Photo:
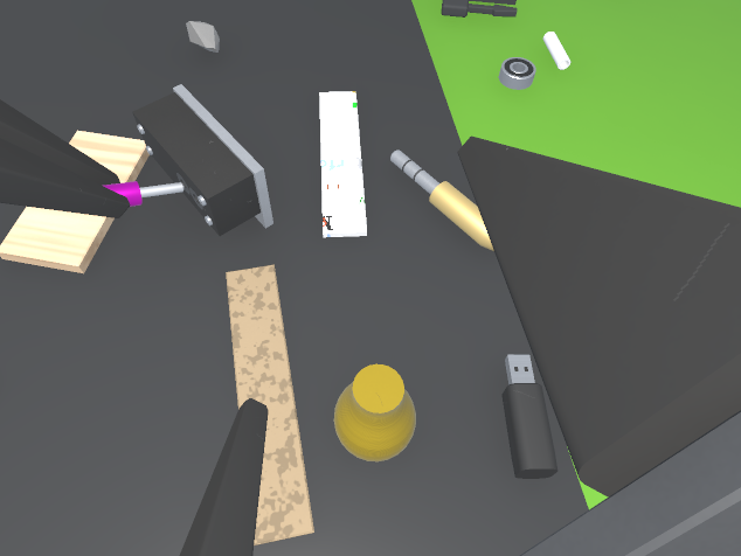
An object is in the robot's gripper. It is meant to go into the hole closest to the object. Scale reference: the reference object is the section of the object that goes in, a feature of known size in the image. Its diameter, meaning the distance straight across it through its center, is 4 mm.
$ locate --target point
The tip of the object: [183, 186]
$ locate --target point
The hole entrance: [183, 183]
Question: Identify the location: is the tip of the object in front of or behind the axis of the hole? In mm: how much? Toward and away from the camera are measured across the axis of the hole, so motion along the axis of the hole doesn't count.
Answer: Unclear from this view: probably between 3.0 mm in front and 8.0 mm behind. I'd look again from closer, or from another side.
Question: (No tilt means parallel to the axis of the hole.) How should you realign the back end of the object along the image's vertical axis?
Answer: Tilt it down
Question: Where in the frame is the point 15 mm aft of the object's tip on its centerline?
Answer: [146, 192]
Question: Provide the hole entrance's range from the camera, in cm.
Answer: 24.6 cm
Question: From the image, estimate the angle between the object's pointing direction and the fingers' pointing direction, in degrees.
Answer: 37.2°
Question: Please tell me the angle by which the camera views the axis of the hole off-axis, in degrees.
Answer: 79.4°
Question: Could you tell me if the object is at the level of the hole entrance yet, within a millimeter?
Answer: Yes
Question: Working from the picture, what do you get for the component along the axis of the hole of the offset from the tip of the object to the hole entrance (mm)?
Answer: 0.7 mm
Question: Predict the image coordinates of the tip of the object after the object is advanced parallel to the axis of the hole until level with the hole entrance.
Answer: [184, 186]
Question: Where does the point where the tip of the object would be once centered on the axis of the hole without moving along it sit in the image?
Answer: [181, 184]
